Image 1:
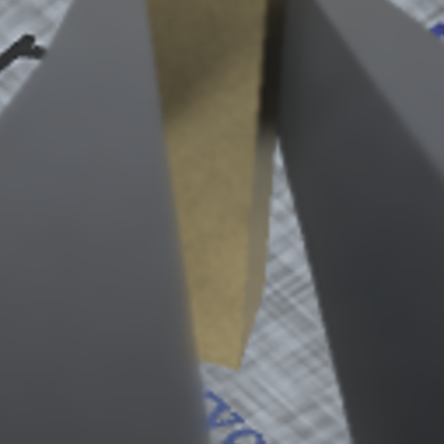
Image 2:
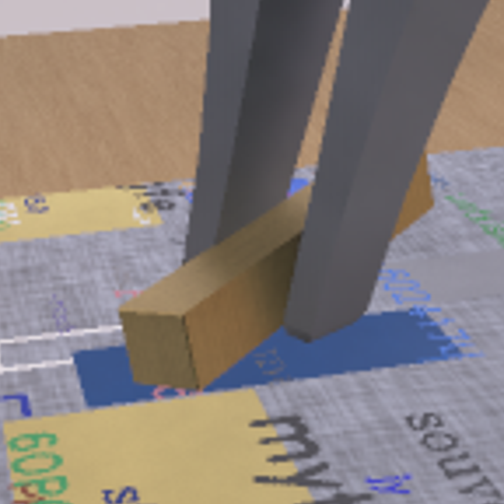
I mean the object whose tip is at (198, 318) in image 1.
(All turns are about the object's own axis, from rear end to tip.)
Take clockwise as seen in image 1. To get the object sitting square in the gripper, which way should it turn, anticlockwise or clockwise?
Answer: anticlockwise
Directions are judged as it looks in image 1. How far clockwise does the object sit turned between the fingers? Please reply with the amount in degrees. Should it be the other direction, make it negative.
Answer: 19
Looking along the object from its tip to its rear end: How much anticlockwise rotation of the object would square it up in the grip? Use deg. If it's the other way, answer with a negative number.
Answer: -19
